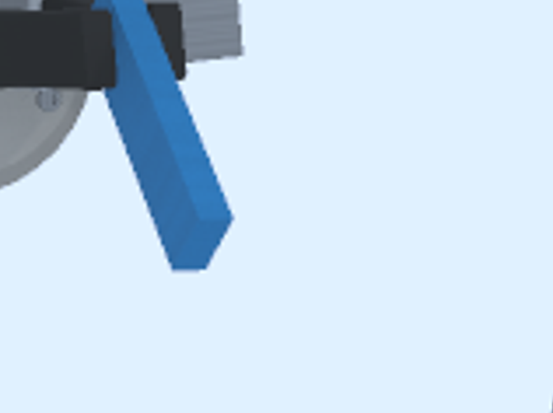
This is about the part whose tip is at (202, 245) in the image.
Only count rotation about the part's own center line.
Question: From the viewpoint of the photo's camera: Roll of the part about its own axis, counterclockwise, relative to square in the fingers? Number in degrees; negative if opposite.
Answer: -7
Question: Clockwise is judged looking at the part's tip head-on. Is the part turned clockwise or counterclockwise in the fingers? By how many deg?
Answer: clockwise, 7 degrees
